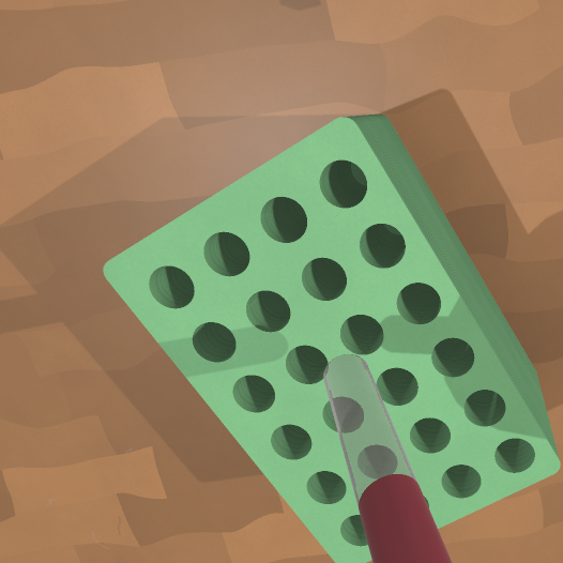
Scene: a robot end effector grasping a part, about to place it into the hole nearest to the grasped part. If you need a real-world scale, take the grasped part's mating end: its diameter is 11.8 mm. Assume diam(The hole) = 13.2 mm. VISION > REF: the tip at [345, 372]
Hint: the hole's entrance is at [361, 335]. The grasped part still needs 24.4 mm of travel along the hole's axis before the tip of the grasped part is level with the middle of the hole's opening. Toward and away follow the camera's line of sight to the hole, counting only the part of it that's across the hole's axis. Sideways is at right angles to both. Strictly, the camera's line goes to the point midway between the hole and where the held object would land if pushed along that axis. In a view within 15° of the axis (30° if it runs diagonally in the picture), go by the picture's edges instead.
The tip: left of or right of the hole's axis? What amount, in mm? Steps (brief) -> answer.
Tip at [345, 372], hole at [361, 335]
Gap along the axis ≈ 24.4 mm
Pushed straight in, it lands at [362, 337]
Its miss has a component of 1.0 px right
Scale that way ≈ 3.33 px/mm
Offset = 1.0 / 3.33 = 0.3 mm
So: 0.3 mm right
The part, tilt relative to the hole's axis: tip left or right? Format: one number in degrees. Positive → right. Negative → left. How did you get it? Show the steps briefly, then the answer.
Tip at [345, 372]
50 mm back along its center line: [389, 498]
If it were straight, that would be at [290, 494]
The difference has a component of 92.6 px right
At about 5.44 px/mm, that's 92.6 / 5.44 = 17.0 mm
Its back end leans asin(17.0 / 50) = 20° that way, so its tip points left
So: -20
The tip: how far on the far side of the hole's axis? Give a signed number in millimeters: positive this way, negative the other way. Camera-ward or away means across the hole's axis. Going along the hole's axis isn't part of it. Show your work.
Tip at [345, 372], hole at [361, 335]
Gap along the axis ≈ 24.4 mm
Pushed straight in, it lands at [362, 337]
Its miss has a component of 1.9 px away from the camera
Scale that way ≈ 3.03 px/mm
Offset = 1.9 / 3.03 = 0.6 mm
So: 0.6
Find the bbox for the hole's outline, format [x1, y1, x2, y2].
[340, 314, 383, 354]
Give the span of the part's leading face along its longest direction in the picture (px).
41
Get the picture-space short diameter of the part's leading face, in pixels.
35
